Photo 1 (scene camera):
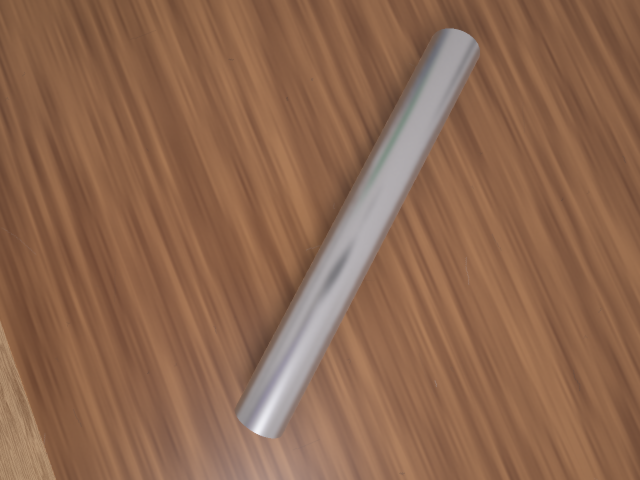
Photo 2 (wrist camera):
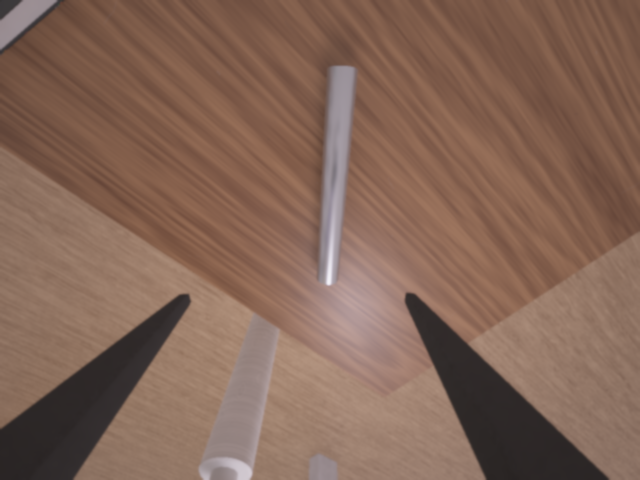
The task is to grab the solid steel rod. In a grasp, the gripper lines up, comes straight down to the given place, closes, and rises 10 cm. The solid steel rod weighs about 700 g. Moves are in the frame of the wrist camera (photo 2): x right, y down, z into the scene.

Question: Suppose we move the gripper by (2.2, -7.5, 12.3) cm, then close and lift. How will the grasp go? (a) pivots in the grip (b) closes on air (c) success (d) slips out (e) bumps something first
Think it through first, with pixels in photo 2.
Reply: Open fingertips: (278, 191) and (384, 191)
Their height above the table: 0.5 cm
Way in: clear.
The fingers overlap it by 1.9 cm from their tips.
Width at the pads: 2.4 cm
Once gripped, the pads press on it head-on.
Weight: about 700 g
Center of mass: (333, 191), 0.2 cm horizontally from the middle of where it's gripped
The pads can hold that.
Answer: c

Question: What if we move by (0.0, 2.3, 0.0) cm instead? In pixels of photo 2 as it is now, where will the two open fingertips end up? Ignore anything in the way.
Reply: (190, 344) and (404, 343)

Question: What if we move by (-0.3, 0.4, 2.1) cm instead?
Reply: (203, 295) and (386, 294)

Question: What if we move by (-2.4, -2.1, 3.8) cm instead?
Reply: (184, 251) and (347, 250)

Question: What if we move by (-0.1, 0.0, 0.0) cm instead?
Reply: (187, 297) and (401, 296)

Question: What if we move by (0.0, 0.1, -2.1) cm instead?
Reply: (162, 313) and (422, 312)

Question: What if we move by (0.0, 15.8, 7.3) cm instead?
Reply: (239, 479) and (372, 478)

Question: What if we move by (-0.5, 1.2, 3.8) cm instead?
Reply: (214, 302) and (377, 301)

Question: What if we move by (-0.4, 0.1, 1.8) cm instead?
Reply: (200, 291) and (386, 291)
